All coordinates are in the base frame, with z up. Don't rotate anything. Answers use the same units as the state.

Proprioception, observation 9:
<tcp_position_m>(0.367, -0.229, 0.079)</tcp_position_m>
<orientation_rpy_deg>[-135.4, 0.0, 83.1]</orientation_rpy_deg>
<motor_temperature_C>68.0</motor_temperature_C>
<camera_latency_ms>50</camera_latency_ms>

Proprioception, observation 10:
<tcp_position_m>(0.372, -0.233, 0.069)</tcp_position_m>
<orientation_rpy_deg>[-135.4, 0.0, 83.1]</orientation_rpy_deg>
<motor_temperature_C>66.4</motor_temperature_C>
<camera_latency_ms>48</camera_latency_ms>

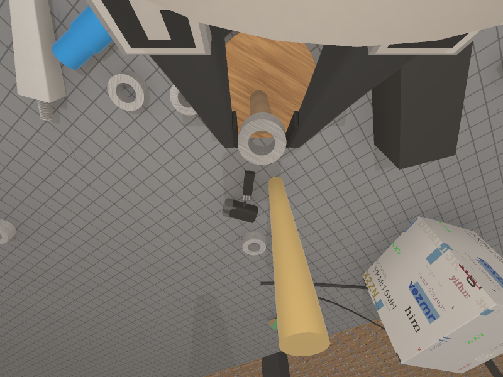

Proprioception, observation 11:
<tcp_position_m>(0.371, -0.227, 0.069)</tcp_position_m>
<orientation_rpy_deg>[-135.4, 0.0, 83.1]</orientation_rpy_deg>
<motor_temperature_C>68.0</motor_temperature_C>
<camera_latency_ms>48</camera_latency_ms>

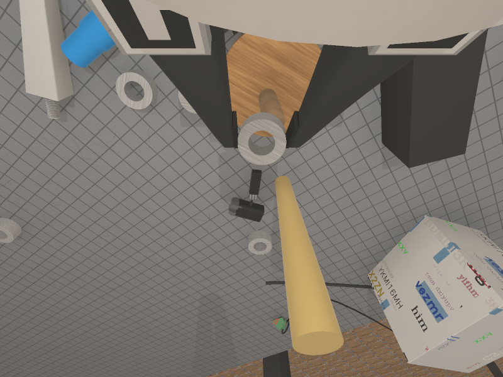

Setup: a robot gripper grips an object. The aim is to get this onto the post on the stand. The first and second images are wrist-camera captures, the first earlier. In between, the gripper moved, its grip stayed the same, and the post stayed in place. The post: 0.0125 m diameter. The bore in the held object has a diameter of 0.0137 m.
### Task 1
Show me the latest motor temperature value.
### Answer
68.0 C
